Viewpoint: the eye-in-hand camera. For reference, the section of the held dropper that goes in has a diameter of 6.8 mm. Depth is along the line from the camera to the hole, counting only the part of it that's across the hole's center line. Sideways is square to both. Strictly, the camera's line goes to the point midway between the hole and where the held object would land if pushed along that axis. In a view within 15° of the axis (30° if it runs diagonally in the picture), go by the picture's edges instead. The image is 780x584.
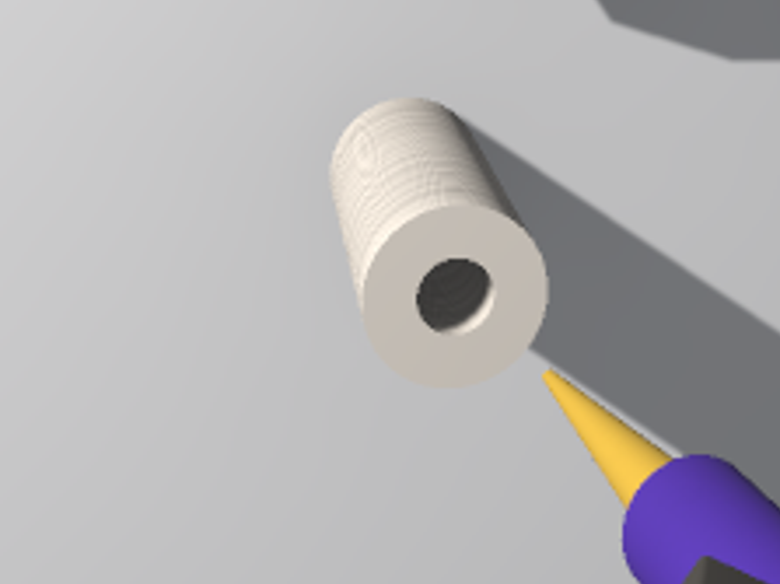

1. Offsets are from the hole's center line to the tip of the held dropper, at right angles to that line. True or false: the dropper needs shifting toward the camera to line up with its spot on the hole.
True

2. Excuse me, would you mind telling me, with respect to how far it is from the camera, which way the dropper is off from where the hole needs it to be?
Too far from the camera

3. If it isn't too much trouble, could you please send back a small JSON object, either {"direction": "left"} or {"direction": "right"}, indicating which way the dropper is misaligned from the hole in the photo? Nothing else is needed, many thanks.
{"direction": "right"}

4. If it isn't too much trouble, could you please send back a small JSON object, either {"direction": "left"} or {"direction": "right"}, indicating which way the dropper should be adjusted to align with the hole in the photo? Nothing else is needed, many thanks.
{"direction": "left"}

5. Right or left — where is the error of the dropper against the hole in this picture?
Right

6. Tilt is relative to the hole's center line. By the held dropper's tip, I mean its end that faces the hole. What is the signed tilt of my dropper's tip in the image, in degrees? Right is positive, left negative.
-7°

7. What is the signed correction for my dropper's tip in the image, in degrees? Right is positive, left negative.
7°

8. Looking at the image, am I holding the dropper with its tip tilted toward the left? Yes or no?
Yes
